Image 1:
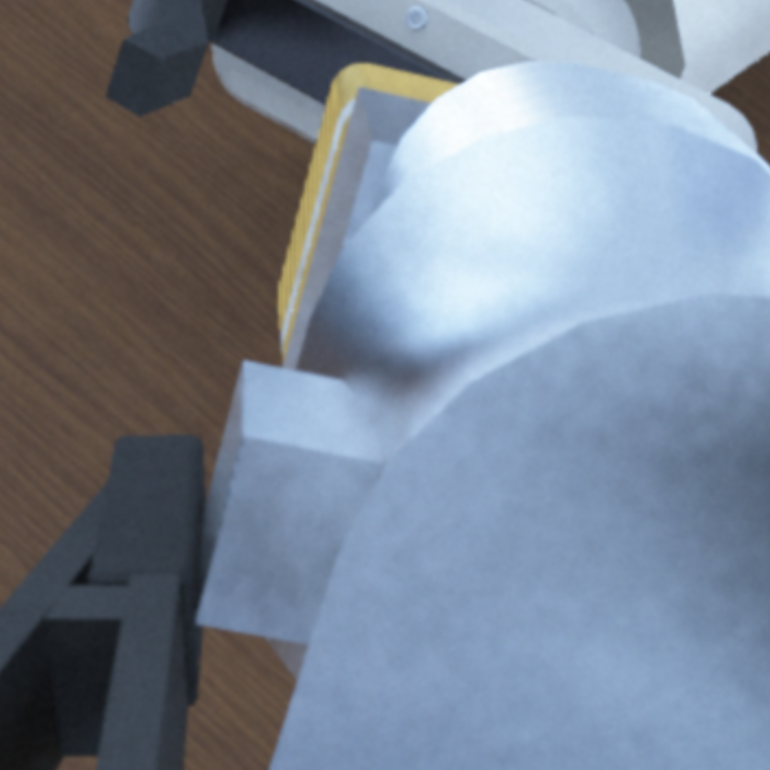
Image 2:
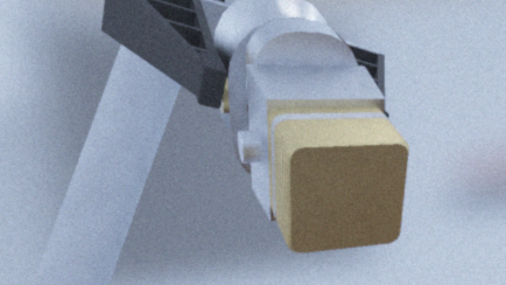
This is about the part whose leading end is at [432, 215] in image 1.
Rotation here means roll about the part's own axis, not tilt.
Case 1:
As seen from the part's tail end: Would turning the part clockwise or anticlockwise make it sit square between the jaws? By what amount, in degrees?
14° anticlockwise

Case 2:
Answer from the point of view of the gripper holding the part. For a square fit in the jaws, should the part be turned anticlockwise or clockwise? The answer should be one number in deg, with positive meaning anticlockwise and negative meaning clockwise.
+14

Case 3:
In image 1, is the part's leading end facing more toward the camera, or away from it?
Away

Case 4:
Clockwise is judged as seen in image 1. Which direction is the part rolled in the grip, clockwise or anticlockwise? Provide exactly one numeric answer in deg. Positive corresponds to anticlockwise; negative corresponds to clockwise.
-14

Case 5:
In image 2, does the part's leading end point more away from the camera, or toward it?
Toward

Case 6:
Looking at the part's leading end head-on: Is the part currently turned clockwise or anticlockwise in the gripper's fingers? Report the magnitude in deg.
14° anticlockwise
